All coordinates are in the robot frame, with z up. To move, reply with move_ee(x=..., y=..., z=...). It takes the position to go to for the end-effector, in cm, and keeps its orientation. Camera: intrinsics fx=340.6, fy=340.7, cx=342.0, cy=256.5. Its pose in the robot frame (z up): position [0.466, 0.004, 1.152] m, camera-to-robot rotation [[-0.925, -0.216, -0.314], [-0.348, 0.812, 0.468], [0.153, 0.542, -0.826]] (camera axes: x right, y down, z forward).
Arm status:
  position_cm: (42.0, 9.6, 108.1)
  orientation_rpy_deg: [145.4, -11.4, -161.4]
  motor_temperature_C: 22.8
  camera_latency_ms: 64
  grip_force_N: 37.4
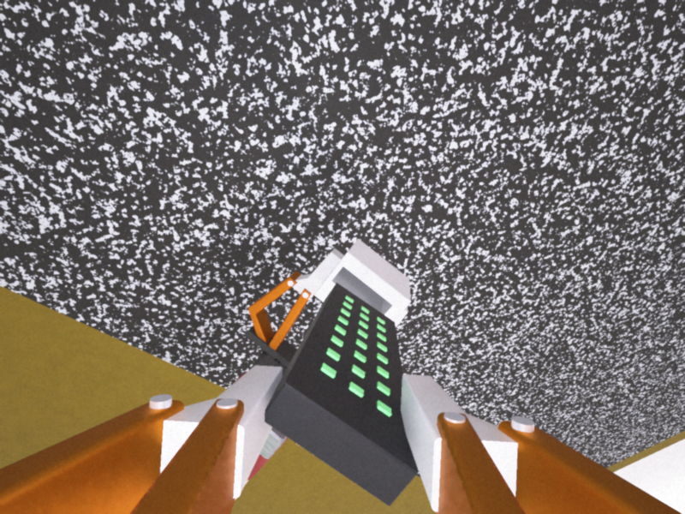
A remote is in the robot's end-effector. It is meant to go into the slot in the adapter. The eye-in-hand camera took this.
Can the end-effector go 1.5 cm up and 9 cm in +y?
move_ee(x=42.0, y=18.6, z=109.6)
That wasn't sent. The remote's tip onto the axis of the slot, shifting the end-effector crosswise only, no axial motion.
move_ee(x=42.2, y=9.5, z=108.0)
